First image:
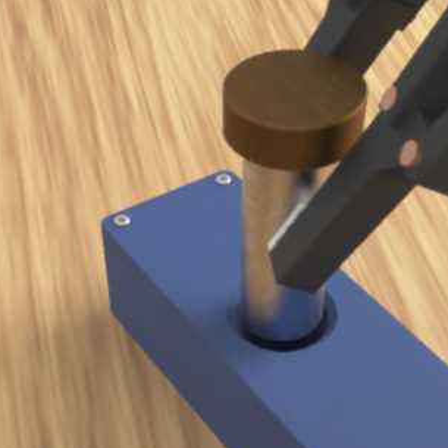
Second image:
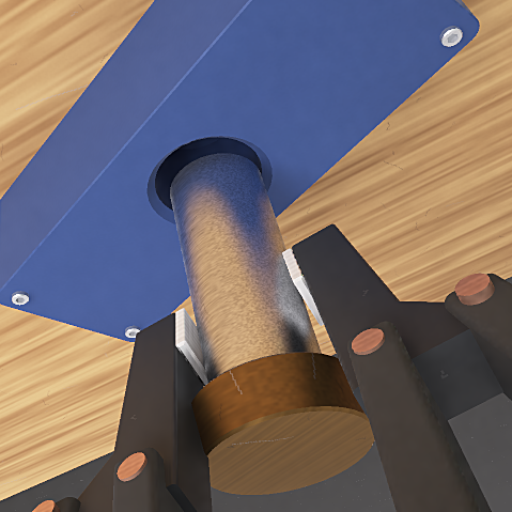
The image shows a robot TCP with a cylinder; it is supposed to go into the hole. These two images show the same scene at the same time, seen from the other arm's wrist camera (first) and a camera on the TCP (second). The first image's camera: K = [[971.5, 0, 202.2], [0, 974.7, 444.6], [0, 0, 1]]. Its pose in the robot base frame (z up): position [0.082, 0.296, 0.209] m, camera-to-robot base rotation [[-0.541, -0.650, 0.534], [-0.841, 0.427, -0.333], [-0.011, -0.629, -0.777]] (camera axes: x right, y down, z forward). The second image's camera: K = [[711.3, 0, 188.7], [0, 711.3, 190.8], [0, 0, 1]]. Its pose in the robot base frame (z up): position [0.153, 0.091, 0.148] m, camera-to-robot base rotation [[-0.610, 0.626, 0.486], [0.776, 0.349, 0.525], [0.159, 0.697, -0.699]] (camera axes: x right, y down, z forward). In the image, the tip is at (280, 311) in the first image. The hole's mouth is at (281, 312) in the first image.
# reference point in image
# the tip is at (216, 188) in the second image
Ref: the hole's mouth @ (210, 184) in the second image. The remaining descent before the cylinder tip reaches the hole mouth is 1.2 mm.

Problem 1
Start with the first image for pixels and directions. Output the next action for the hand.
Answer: It's lined up and straight, so slide it straight in.
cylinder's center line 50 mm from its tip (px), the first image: (291, 143)
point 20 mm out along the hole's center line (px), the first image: (285, 251)
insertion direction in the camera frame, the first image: [0.01, 0.63, 0.78]
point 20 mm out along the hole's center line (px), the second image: (227, 251)
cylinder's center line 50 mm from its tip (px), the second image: (268, 382)
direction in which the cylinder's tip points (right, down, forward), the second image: [-0.16, -0.70, 0.70]
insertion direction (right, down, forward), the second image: [-0.16, -0.70, 0.70]
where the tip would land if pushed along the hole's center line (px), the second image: (215, 184)
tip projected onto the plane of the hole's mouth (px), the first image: (280, 314)
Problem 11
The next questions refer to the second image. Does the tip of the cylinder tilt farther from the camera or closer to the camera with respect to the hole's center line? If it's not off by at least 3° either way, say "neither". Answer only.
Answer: neither
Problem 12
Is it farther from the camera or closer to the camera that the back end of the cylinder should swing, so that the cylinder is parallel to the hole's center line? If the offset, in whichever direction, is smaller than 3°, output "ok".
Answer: ok
